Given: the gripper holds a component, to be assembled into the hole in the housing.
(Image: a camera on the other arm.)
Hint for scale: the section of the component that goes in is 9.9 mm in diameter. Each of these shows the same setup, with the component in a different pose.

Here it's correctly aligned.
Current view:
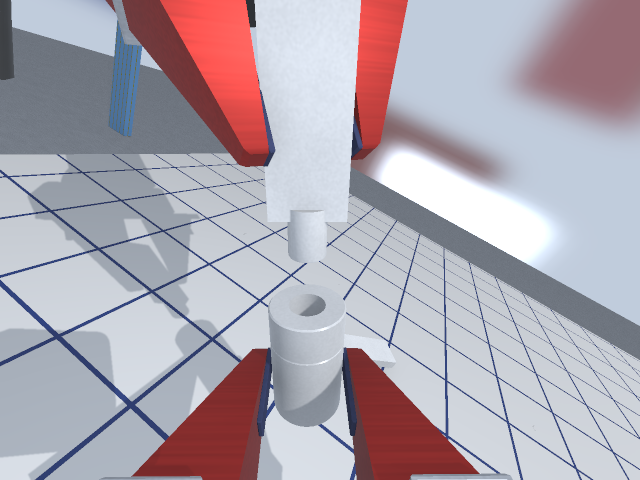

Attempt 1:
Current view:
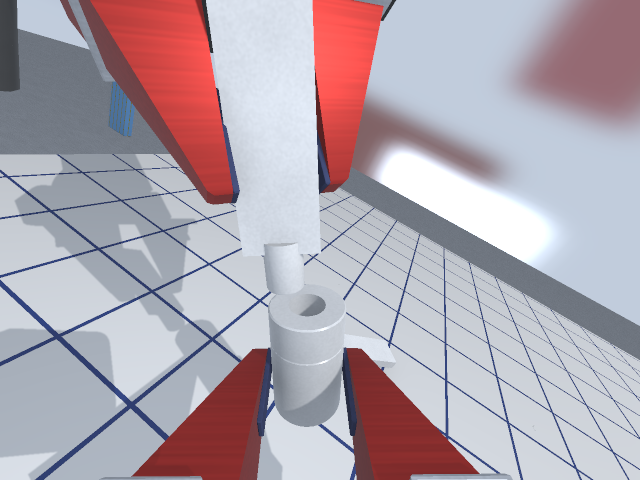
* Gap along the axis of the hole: 8.1 mm

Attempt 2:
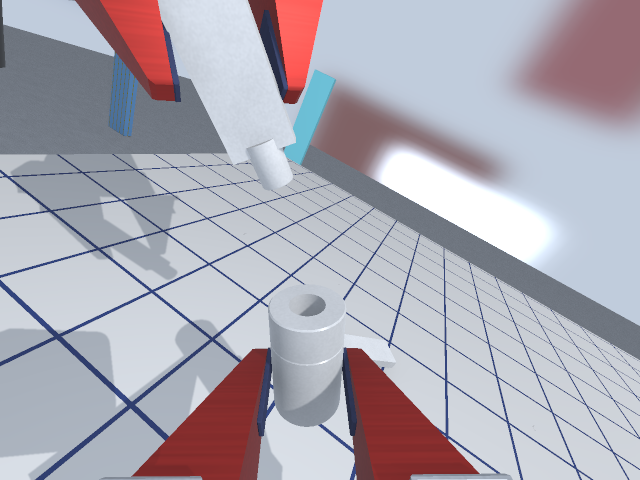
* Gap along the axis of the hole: 29.8 mm

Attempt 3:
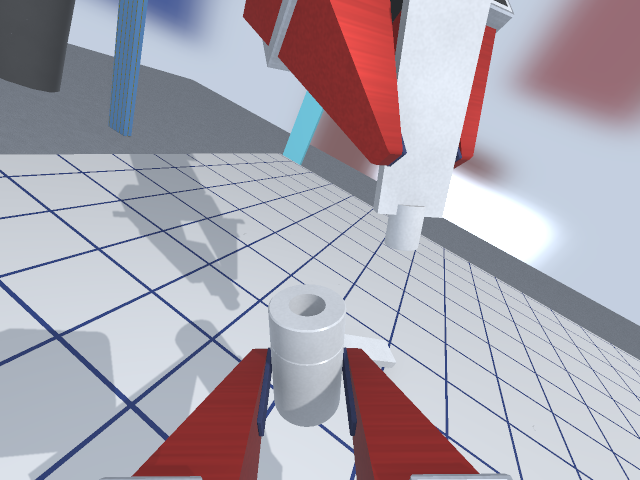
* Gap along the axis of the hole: 12.5 mm

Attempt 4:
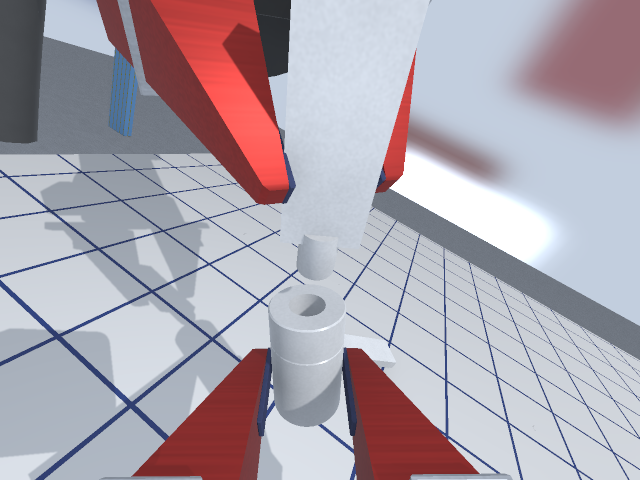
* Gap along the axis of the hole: 11.9 mm
